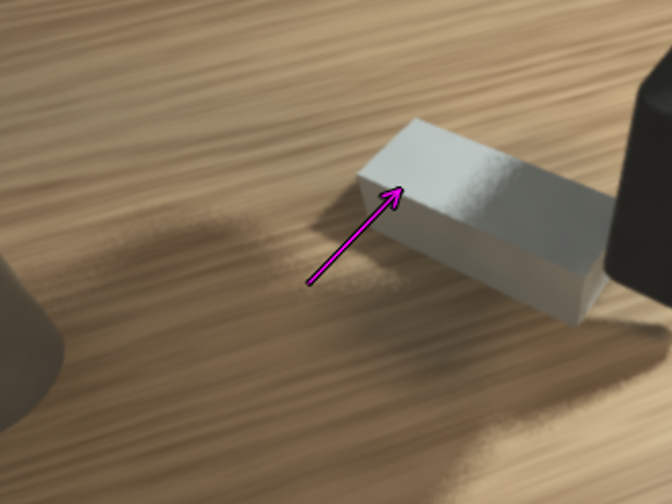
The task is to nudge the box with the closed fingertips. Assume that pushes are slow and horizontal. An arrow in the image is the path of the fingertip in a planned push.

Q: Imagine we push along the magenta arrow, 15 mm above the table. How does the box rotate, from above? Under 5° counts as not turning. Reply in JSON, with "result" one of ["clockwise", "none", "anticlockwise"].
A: {"result": "clockwise"}
